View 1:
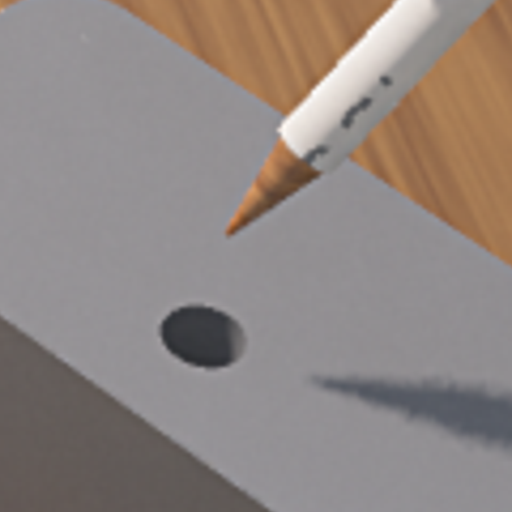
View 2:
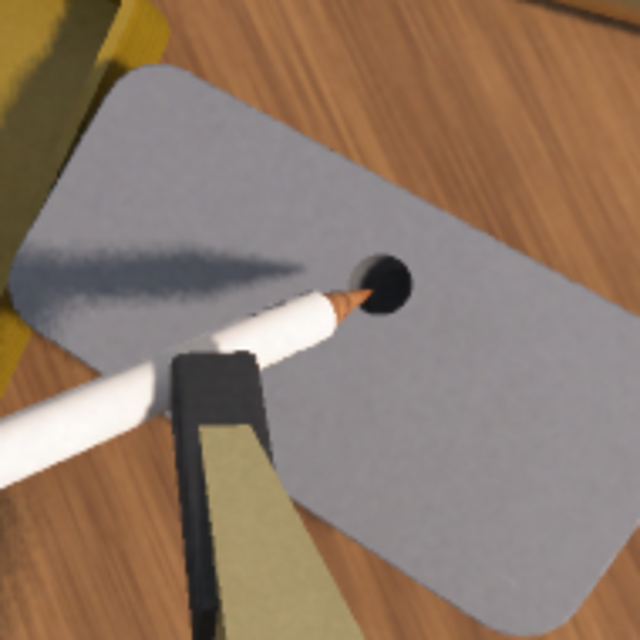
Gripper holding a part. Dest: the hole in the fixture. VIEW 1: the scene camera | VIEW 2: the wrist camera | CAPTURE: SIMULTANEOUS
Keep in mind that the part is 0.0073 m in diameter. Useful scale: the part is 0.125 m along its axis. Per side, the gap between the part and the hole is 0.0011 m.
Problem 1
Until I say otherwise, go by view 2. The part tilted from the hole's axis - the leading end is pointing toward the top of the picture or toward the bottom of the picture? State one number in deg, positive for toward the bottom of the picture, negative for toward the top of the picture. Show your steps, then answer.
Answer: Leading end at x=369, y=291
50 mm back along its center line: x=125, y=398
If it were straight, that would be at x=306, y=249
The difference has a component of 137.2 px toward the bottom of the picture
At about 8.57 px/mm, that's 137.2 / 8.57 = 16.0 mm
Its back end leans asin(16.0 / 50) = 19° that way, so its leading end points toward the top of the picture
Final answer: -19
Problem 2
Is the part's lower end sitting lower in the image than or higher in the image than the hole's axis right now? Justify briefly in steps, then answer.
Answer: Leading end at x=369, y=291, hole at x=380, y=284
Gap along the axis ≈ 13.6 mm
Pushed straight in, it lands at x=381, y=299
Its miss has a component of 14.7 px toward the bottom of the picture
Scale that way ≈ 6.46 px/mm
Offset = 14.7 / 6.46 = 2.3 mm
Final answer: Lower
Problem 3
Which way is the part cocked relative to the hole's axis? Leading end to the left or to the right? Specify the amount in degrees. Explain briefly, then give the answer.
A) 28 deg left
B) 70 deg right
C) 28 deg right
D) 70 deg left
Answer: Leading end at x=369, y=291
50 mm back along its center line: x=125, y=398
If it were straight, that would be at x=306, y=249
The difference has a component of 199.3 px to the left
At about 8.43 px/mm, that's 199.3 / 8.43 = 23.6 mm
Its back end leans asin(23.6 / 50) = 28° that way, so its leading end points to the right
Final answer: C
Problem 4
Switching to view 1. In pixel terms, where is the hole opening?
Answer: x=203, y=336
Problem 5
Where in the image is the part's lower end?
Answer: x=227, y=234
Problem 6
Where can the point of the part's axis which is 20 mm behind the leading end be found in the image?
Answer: x=350, y=103
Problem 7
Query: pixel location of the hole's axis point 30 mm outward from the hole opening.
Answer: x=255, y=140
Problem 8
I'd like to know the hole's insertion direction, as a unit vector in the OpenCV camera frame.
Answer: [-0.06, 0.73, 0.68]
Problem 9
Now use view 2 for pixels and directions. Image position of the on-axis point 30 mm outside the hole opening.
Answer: x=350, y=263
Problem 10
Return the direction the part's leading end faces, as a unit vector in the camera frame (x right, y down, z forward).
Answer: [0.76, -0.31, 0.57]
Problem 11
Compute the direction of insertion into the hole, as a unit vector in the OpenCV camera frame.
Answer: [0.40, 0.01, 0.92]
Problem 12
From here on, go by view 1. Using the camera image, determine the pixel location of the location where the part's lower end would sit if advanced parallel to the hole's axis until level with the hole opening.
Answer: x=204, y=321
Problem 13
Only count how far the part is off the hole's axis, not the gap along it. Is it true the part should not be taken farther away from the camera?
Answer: Yes
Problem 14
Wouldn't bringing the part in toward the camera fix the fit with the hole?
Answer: Yes
